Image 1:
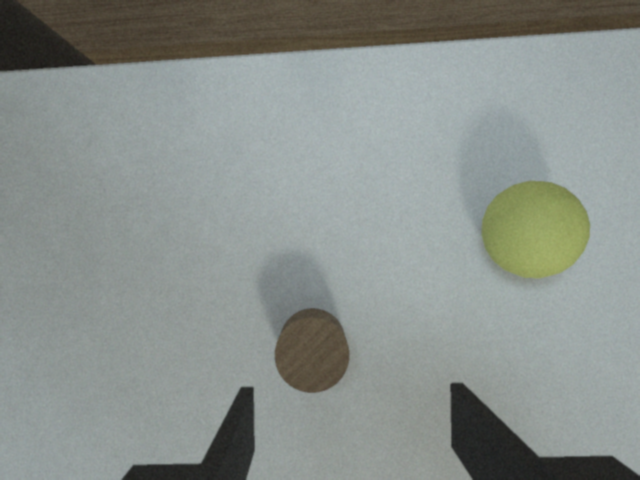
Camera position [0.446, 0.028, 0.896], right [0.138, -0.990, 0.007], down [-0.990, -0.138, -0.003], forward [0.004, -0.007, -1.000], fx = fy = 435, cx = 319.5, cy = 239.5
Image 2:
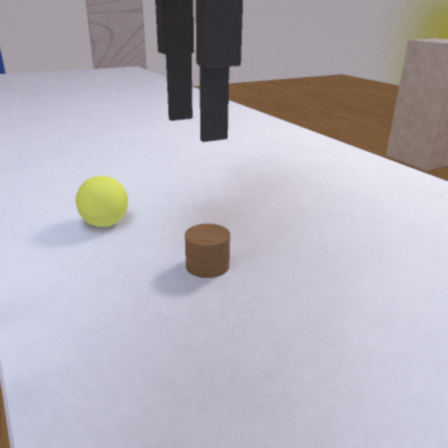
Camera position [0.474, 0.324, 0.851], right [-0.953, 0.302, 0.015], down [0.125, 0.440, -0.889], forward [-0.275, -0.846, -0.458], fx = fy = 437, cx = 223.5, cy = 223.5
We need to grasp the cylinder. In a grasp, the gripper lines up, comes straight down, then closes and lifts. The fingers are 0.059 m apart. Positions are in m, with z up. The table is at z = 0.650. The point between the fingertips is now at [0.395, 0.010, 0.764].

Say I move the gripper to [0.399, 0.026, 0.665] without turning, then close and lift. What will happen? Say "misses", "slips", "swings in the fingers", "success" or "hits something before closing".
success
